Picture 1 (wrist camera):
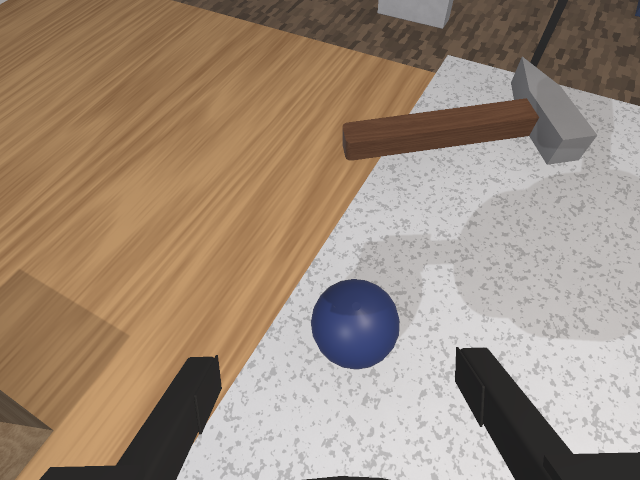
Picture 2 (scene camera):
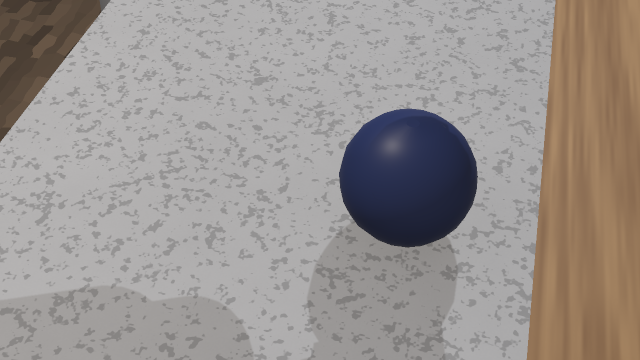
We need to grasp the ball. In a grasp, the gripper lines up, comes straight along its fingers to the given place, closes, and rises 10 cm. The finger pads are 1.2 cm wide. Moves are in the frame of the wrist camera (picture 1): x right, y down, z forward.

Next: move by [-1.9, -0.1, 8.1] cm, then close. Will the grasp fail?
Yes.

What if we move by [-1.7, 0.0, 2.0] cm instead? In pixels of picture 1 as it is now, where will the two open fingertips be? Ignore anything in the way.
[188, 353] and [391, 347]

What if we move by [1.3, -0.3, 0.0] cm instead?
[260, 361] and [496, 353]
